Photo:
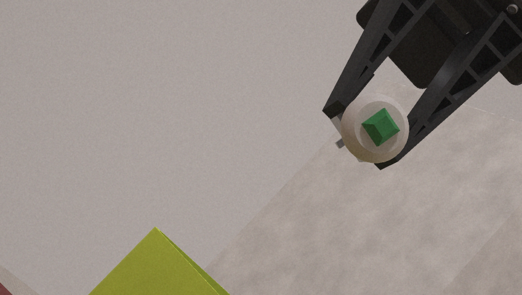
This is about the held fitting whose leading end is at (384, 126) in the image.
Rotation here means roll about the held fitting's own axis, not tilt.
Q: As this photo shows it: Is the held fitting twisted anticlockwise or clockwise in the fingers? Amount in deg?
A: 11° clockwise
